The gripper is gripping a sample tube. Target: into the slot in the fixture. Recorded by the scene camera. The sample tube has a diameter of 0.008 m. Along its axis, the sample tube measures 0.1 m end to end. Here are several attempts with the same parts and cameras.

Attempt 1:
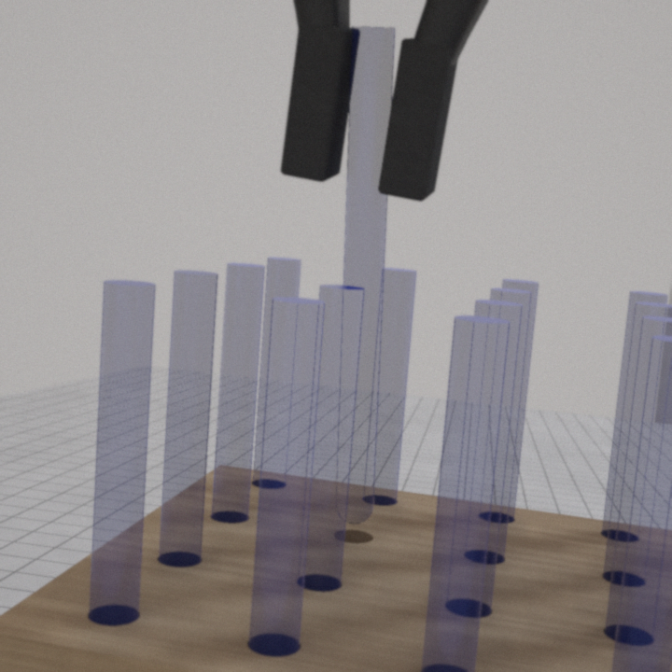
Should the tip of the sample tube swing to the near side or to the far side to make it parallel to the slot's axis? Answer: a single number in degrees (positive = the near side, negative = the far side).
9

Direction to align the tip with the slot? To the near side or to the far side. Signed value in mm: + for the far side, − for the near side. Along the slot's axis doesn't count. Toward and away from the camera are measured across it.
-0.2

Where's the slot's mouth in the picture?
(353, 536)

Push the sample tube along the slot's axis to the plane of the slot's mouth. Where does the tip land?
(352, 536)

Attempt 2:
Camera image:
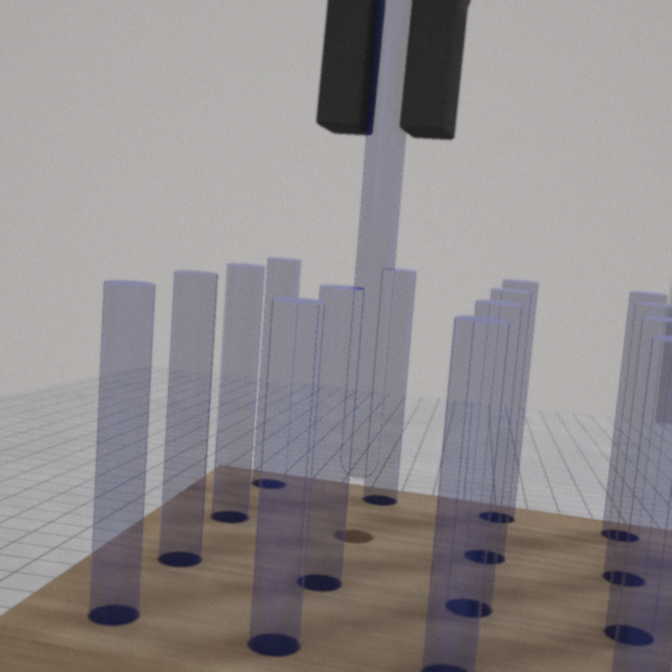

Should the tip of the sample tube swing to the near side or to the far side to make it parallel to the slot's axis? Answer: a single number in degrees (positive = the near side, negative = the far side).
0

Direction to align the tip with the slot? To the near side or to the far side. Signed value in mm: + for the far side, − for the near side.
0.1

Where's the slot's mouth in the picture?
(353, 536)

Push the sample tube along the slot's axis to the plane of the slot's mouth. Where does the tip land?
(353, 536)

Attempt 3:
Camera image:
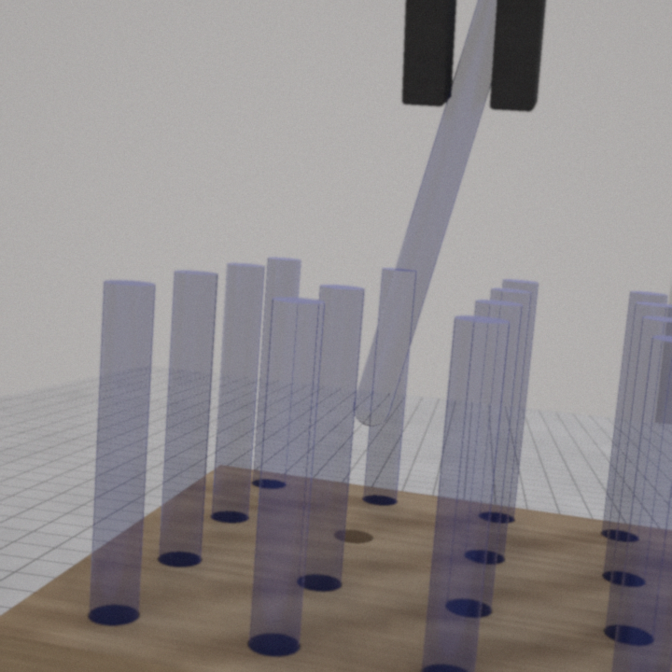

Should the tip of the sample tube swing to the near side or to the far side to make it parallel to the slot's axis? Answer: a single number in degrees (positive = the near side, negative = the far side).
-8

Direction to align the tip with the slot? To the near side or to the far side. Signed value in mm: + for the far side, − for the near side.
-4.7

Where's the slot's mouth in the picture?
(353, 536)

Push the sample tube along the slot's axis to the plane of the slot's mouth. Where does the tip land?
(357, 529)

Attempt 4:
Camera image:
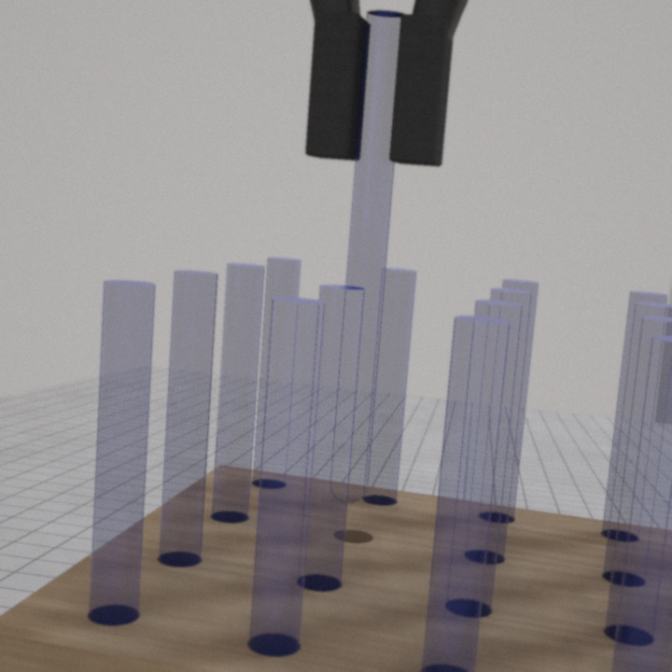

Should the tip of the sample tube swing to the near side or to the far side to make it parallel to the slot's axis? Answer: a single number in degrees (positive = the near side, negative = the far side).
0

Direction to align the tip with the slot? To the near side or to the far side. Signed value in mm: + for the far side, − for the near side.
-0.7

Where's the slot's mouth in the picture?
(353, 536)

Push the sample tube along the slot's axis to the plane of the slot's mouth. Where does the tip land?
(344, 534)

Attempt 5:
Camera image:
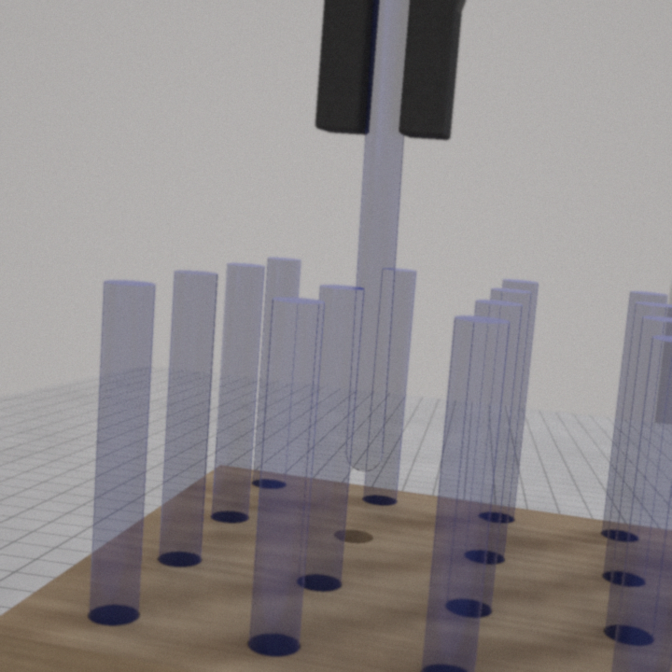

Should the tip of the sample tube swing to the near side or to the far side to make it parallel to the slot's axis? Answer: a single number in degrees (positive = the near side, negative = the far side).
2

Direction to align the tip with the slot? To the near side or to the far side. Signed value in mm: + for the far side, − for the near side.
-6.1

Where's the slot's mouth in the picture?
(353, 536)

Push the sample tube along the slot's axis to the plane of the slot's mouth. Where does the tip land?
(358, 527)
